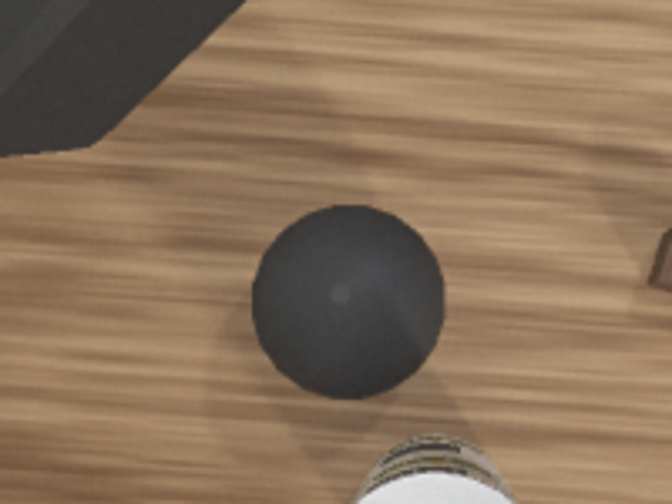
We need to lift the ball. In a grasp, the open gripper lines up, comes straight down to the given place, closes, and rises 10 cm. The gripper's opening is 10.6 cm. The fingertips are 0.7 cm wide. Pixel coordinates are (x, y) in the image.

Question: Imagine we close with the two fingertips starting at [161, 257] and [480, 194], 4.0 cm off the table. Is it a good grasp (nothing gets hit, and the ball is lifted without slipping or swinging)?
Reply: No.
